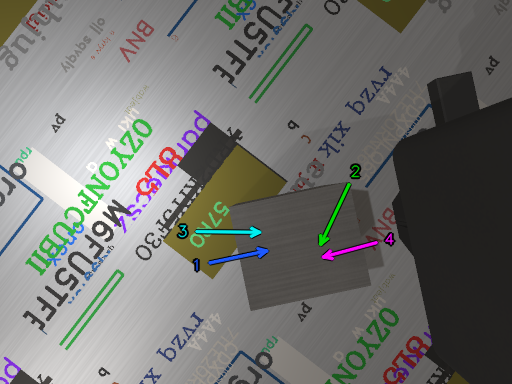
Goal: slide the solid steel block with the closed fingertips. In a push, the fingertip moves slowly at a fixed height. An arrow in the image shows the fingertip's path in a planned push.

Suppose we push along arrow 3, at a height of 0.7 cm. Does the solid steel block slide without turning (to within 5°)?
Yes.
